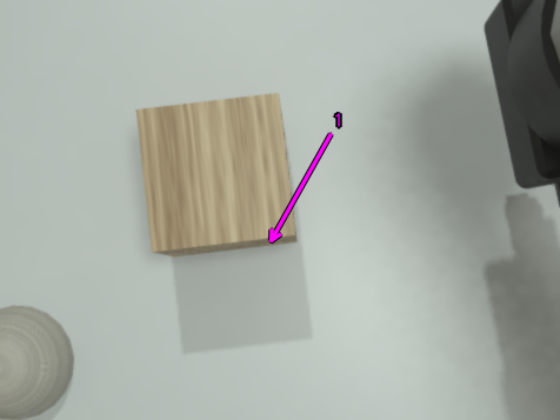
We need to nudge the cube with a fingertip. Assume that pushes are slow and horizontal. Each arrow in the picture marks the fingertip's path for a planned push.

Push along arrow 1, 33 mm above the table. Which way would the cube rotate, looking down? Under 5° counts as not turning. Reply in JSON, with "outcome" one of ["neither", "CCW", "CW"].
{"outcome": "CW"}
